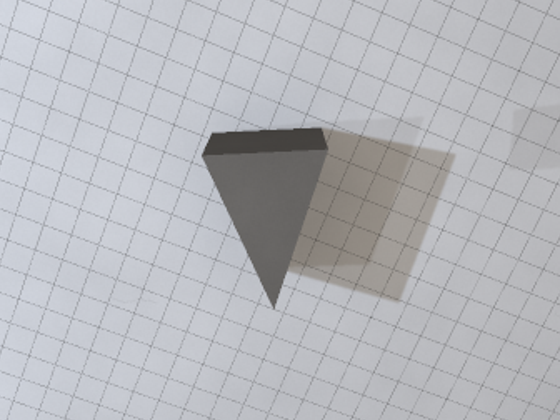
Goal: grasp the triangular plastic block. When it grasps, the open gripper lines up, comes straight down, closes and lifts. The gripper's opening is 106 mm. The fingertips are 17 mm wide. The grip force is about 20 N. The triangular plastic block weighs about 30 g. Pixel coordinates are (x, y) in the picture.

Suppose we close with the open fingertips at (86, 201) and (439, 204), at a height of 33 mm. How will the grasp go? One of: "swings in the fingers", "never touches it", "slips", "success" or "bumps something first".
success
